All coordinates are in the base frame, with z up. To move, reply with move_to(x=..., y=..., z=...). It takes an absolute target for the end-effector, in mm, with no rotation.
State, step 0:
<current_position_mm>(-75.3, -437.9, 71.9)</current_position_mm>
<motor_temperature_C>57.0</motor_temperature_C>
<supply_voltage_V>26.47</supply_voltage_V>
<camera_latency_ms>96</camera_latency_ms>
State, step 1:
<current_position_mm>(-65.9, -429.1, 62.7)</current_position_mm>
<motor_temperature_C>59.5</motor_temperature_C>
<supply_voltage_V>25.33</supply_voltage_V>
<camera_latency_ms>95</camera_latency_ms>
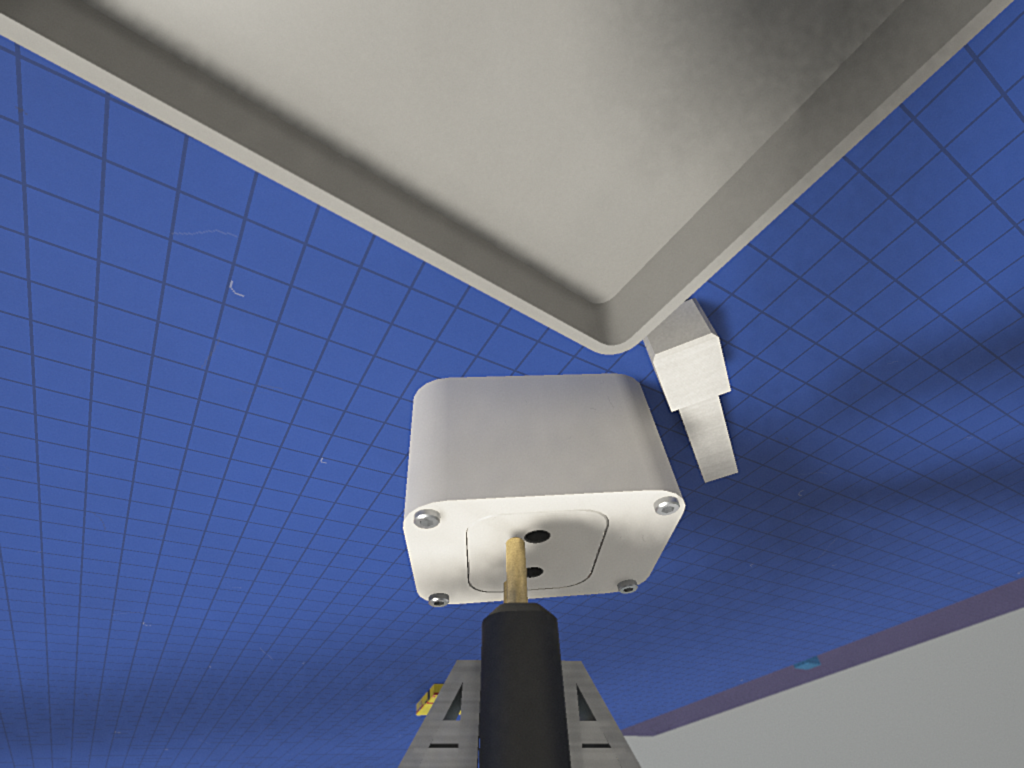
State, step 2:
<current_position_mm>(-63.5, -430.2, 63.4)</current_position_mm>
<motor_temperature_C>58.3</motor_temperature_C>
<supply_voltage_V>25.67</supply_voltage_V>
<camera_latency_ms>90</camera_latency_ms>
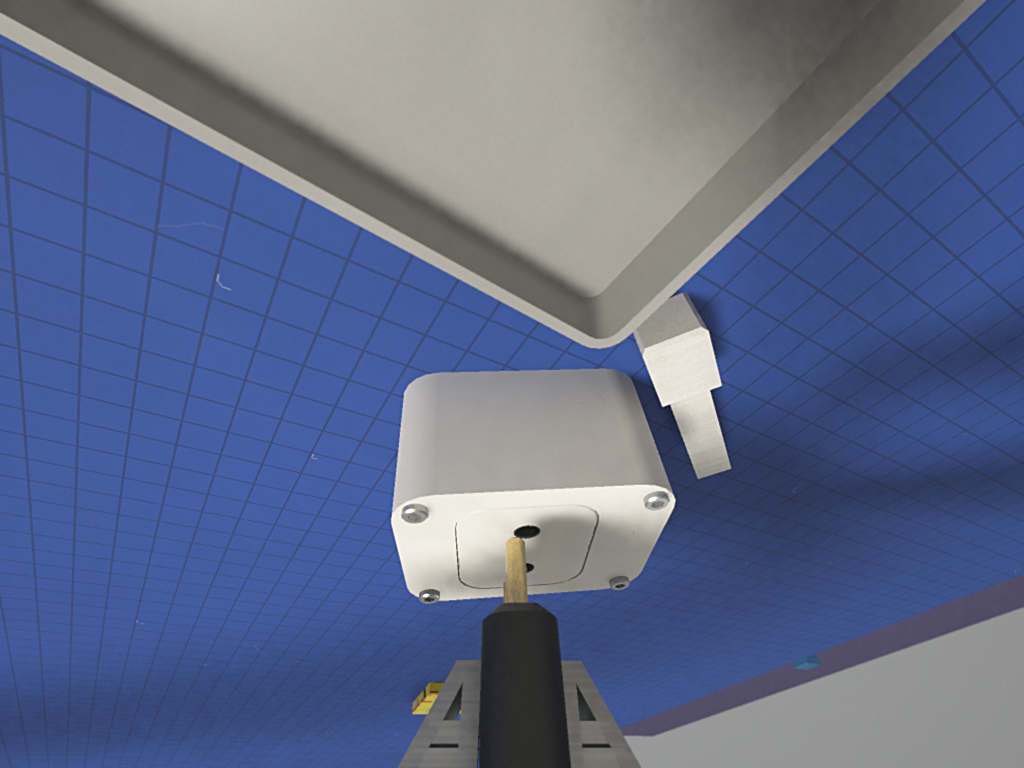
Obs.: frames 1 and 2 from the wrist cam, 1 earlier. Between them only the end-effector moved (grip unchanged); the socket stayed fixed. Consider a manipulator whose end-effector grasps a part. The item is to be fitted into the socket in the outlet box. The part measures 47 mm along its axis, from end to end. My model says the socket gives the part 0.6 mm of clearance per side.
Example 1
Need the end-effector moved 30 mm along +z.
move_to(x=-63.5, y=-430.2, z=93.4)

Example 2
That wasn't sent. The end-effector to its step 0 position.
move_to(x=-75.3, y=-437.9, z=71.9)
